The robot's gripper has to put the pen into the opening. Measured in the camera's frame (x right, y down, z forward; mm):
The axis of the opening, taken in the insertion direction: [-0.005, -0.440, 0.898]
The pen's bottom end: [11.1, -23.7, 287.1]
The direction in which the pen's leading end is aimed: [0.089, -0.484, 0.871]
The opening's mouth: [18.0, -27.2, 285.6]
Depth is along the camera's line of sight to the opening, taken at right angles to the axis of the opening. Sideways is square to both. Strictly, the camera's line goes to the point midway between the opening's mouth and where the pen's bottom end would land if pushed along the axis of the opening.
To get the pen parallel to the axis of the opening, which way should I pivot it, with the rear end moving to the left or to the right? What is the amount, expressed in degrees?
Right, 5.8 deg
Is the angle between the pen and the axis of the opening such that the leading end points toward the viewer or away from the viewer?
Toward
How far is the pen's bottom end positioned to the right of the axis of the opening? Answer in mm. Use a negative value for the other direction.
-7.4
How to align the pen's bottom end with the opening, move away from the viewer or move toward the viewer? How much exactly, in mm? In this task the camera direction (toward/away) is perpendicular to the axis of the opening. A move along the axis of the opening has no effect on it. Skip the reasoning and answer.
Toward, 2.7 mm
